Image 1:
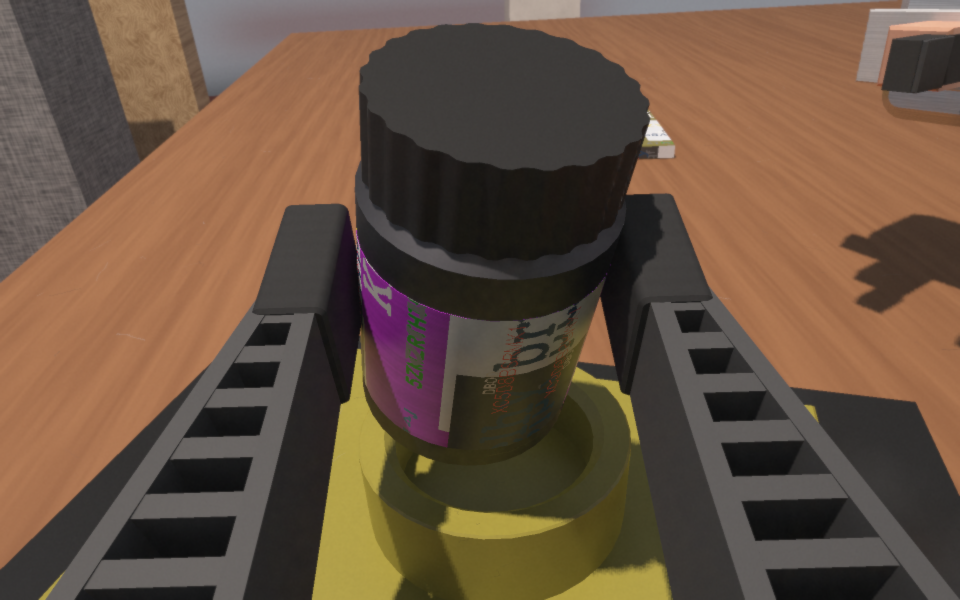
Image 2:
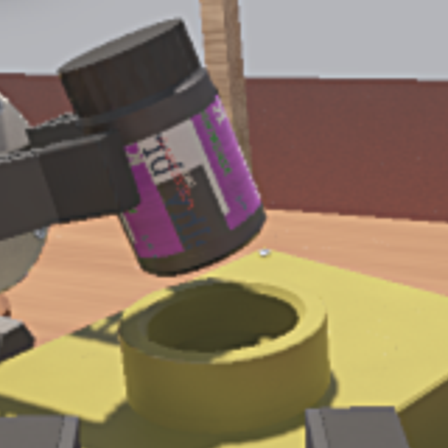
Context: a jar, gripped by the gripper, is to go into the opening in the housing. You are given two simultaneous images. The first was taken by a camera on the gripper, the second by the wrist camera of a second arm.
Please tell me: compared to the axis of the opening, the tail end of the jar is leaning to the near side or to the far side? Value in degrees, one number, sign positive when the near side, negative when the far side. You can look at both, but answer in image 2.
-1

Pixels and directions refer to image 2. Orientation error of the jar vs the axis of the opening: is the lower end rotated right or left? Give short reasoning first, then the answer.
Lower end at (205, 246)
50 mm back along its center line: (130, 69)
If it were straight, that would be at (188, 56)
The difference has a component of 59.0 px left
At about 4.06 px/mm, that's 59.0 / 4.06 = 14.5 mm
Its tail end leans asin(14.5 / 50) = 17° that way, so its lower end points right
Answer: Right

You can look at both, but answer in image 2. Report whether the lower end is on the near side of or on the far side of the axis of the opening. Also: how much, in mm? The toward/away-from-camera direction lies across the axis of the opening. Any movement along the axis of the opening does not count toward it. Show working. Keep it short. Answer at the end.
Image 2: lower end at (205, 246), opening at (222, 314)
Image 1: lower end at (464, 382), opening at (493, 426)
Let g be the gap along the axis, d the offset away from image 2's camera, and s the offset to the right in image 2
s ≈ -2.5 mm
In image 2 it looks 17.7 mm out along the axis: 0.92 g + 0.4 d = 17.7
In image 1 it looks -4.9 mm across the axis (right is positive): -0.84 d - 0.54 s = -4.9
Solving: g = 16.0 mm, d = 7.4 mm
Answer: 7.4 mm to the far side
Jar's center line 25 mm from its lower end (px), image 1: (478, 281)
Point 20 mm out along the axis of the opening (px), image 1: (490, 343)
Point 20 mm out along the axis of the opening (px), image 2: (215, 241)
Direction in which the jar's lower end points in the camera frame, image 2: [0.37, 0.90, 0.25]
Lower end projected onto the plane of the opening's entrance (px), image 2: (211, 303)
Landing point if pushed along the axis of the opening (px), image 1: (468, 448)
